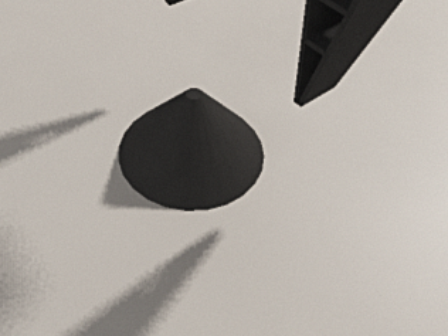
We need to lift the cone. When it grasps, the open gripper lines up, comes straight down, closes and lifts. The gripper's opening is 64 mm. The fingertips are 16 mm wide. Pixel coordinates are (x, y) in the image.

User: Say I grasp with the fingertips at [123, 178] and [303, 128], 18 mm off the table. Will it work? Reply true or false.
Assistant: false
